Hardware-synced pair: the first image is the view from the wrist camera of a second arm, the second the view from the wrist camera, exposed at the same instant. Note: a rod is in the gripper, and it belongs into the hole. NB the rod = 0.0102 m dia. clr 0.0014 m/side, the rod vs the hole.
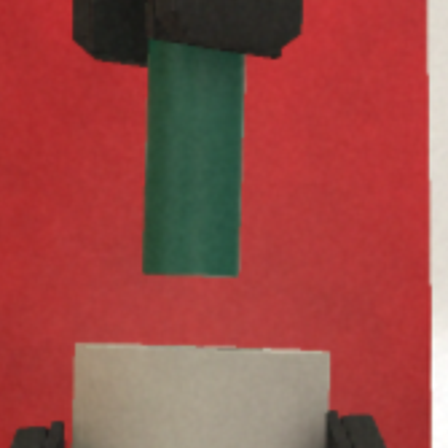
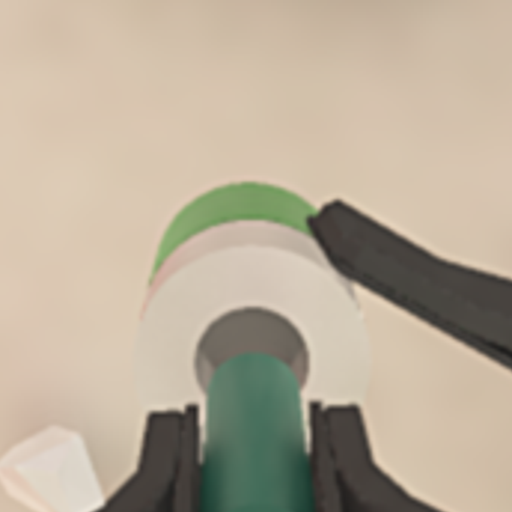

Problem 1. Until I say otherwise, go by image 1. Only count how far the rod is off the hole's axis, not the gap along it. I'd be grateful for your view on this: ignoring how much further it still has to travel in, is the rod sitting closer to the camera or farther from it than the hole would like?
closer
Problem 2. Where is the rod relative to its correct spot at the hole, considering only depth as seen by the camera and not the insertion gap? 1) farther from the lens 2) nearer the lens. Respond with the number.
2
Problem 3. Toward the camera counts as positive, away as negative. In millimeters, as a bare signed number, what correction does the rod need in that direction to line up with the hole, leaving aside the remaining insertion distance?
-1
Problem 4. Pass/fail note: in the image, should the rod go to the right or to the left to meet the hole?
To the right
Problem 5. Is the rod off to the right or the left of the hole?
It's off to the left.
